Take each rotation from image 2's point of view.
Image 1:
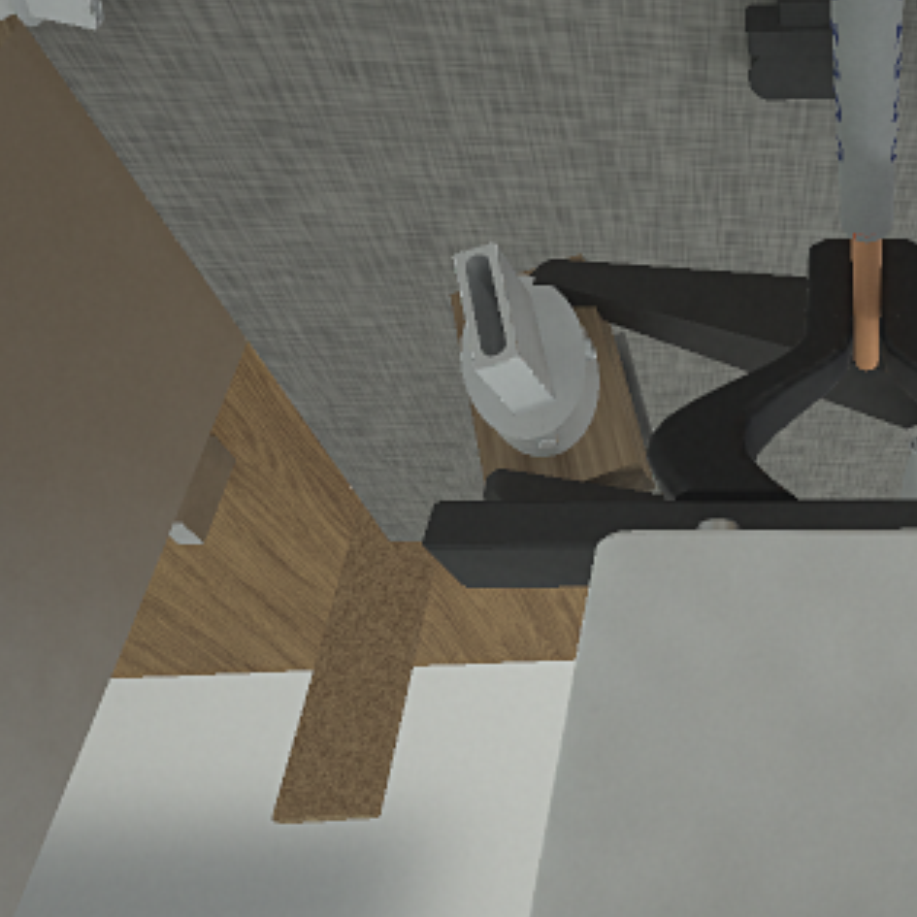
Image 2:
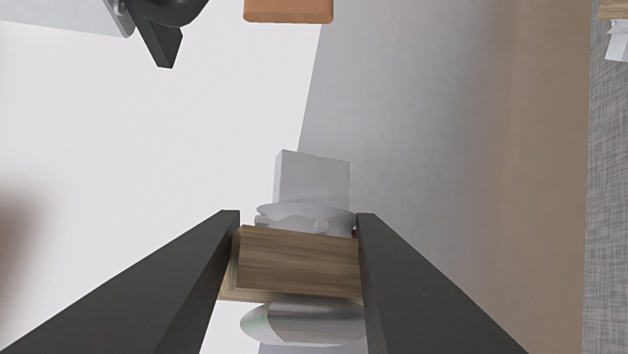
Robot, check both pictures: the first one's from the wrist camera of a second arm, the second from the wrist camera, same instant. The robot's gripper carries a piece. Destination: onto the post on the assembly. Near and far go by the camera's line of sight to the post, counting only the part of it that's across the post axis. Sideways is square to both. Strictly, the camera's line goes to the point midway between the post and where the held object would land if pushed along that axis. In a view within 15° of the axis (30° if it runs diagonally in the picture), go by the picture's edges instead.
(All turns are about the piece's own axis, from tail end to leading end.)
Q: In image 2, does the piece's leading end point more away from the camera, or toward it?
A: Away
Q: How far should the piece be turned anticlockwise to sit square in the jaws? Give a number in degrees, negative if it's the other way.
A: 21
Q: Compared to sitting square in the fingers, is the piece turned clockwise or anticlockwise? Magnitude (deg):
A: Clockwise, 21°
